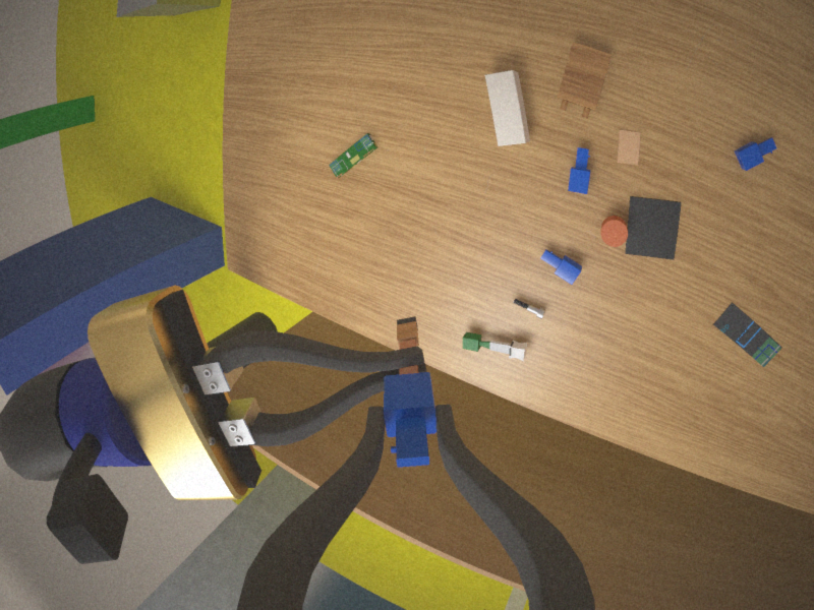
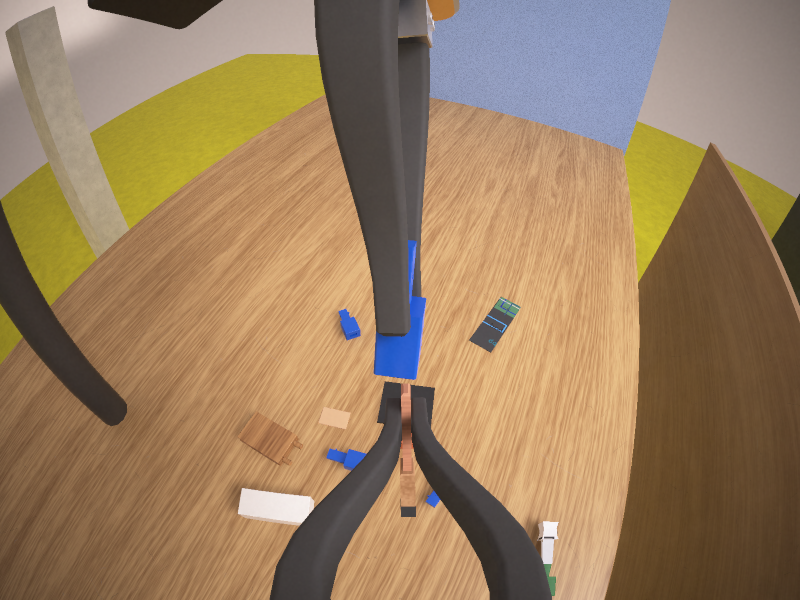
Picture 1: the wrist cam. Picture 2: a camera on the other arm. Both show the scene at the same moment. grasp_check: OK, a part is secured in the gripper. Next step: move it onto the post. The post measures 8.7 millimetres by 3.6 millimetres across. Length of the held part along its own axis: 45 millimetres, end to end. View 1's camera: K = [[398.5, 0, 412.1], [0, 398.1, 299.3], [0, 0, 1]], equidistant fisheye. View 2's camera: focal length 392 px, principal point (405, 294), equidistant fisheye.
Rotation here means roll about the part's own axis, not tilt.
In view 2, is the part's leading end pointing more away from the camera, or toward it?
Away
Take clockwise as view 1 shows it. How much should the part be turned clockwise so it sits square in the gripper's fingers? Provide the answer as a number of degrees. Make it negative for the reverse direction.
3.4
